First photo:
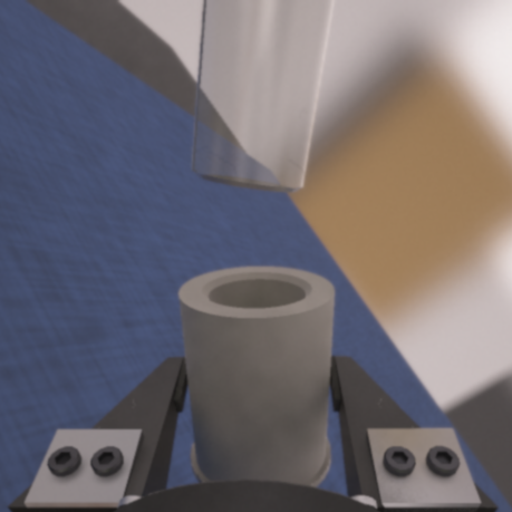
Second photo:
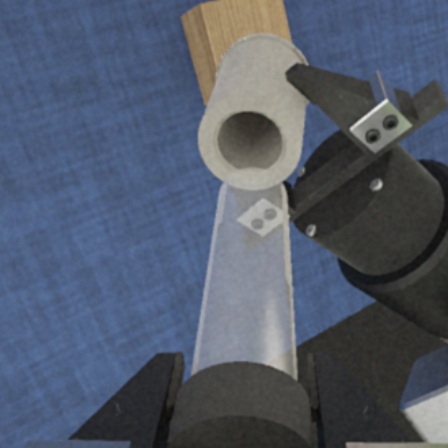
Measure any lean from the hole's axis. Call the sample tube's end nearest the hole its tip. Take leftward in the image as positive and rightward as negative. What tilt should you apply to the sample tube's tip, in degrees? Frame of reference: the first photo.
-9.1°
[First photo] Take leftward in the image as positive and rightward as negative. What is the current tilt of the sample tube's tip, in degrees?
9.1°
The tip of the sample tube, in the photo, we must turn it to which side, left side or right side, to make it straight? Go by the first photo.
right
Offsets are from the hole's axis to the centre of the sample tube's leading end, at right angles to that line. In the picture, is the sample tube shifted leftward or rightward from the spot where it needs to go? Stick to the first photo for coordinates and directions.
It's shifted leftward.
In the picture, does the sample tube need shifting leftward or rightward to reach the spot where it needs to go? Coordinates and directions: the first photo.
It needs shifting rightward.
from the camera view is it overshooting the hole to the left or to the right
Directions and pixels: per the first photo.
to the left
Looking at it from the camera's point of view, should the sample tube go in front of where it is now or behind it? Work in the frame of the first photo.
behind
